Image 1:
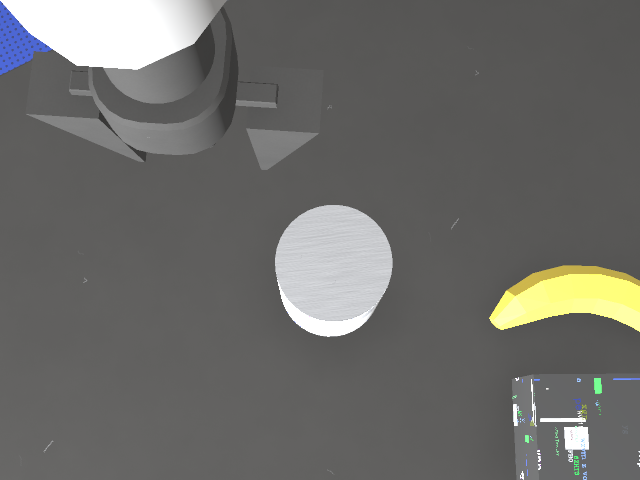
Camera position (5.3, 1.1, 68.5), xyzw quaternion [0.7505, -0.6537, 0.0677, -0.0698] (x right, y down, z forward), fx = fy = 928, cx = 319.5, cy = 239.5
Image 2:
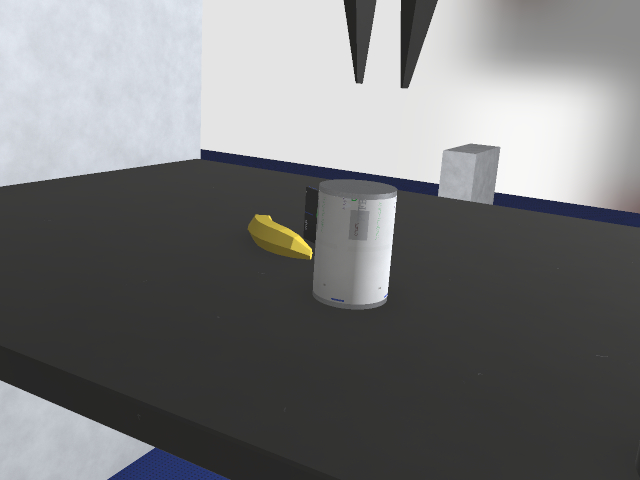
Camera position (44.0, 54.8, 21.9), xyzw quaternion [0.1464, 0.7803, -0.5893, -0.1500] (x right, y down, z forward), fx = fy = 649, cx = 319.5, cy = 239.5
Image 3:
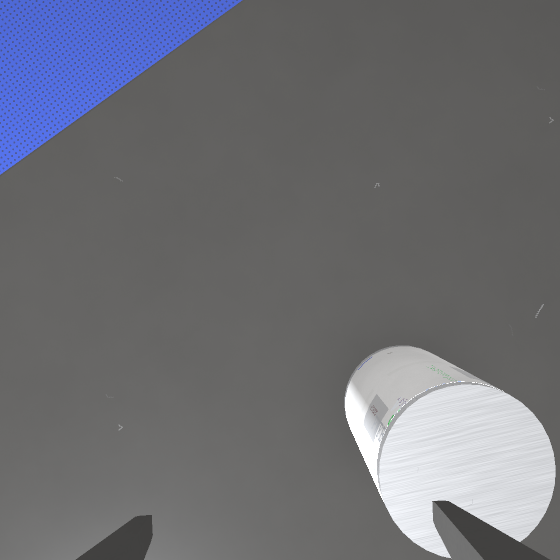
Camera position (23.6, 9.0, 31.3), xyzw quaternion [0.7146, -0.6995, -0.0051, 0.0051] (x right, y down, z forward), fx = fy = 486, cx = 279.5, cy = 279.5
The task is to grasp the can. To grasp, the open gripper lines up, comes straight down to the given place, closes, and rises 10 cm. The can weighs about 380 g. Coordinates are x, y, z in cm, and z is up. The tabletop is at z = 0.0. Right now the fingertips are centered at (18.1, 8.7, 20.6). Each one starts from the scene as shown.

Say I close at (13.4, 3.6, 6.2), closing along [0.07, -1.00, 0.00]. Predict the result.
A finger hits the can on the way in.

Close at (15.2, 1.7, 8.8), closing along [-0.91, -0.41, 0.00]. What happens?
A finger hits the can on the way in.

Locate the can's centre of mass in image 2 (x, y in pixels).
(353, 242)
